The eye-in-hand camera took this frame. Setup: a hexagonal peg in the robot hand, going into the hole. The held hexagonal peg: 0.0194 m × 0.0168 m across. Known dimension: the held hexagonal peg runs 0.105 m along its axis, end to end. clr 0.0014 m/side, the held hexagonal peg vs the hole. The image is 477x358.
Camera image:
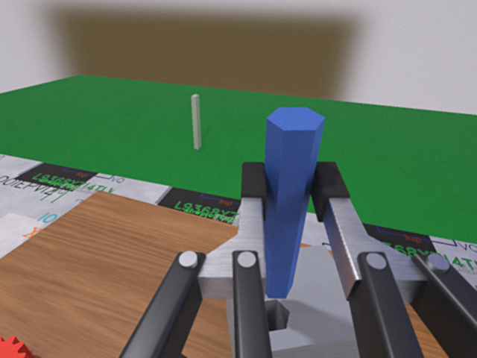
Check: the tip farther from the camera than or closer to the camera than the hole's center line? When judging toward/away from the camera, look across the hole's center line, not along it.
farther
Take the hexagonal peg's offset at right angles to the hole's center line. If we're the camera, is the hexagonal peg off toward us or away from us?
away from us
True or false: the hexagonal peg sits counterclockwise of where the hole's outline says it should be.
False.
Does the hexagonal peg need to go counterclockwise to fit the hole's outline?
Yes
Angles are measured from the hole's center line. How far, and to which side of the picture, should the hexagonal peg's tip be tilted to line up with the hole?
2° to the left
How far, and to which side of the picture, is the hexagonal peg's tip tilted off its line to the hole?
2° to the right
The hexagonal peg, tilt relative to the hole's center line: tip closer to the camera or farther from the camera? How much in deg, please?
farther, 8°
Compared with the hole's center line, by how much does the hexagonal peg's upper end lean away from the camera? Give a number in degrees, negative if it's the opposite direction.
-8
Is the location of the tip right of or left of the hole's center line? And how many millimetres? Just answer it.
left, 1.2 mm
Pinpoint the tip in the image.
(276, 284)
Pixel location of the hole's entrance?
(272, 314)
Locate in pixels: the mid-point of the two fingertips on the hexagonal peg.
(287, 175)
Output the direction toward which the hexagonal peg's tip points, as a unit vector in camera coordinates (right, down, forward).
[0.03, 0.78, 0.63]
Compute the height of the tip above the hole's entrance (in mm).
25.2 mm
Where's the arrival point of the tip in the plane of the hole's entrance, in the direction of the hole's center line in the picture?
(271, 309)
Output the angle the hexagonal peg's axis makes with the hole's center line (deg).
8°
